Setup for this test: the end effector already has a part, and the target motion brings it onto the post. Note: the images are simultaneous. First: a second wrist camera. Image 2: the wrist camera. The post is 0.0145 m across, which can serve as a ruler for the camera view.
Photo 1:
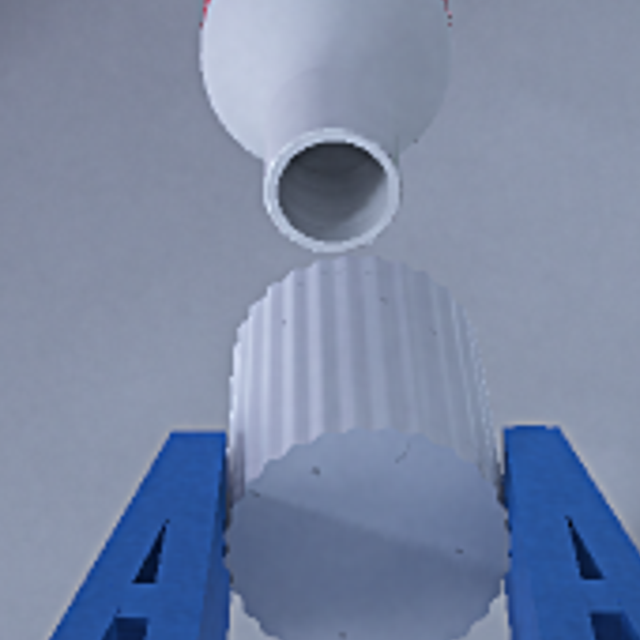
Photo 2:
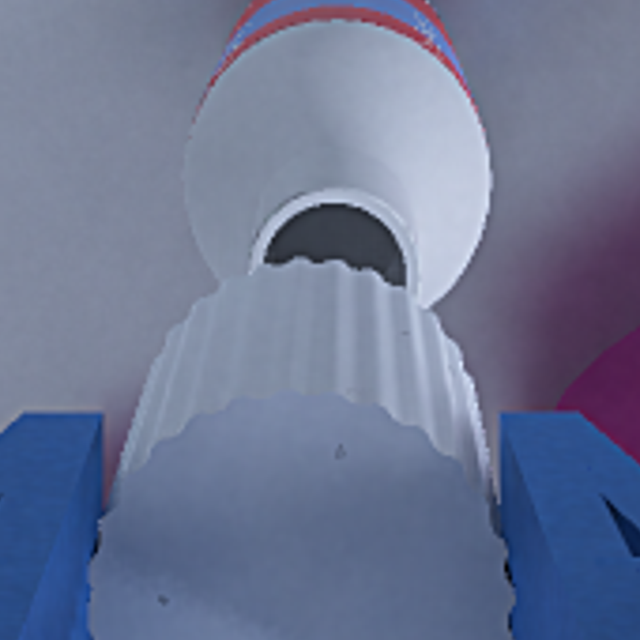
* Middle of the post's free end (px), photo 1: [333, 192]
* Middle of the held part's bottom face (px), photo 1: [356, 364]
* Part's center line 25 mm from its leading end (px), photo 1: [368, 548]
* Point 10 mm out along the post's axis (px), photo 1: [335, 238]
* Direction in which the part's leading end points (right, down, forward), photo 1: [-0.01, -0.33, 0.94]
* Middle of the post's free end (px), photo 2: [334, 276]
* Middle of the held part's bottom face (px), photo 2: [309, 429]
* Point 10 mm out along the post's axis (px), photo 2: [333, 311]
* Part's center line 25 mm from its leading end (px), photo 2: [299, 604]
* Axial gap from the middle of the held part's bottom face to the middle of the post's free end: 33.7 mm
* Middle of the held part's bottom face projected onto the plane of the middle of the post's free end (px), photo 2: [318, 283]
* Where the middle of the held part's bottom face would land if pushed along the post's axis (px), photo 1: [345, 186]
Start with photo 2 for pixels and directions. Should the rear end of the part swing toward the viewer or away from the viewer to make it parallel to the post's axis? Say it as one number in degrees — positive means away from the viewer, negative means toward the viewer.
0
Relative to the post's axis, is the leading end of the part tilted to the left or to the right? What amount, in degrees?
0 degrees
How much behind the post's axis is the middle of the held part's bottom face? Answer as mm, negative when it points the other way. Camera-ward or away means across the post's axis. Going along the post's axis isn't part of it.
0.7
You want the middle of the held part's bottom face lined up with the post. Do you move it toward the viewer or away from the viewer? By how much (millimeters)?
Toward, 0.7 mm
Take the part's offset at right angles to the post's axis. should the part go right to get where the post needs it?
yes
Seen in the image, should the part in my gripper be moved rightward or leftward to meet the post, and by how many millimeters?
Rightward, 1.3 mm
